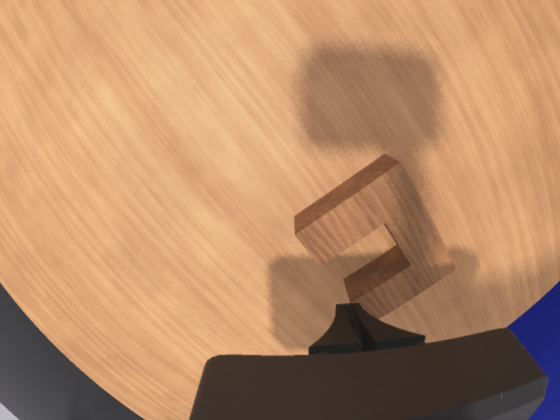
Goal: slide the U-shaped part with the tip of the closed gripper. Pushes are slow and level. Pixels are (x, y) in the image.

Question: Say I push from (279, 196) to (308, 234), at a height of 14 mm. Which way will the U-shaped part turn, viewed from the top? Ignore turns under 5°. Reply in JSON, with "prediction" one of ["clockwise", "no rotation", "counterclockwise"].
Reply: {"prediction": "counterclockwise"}
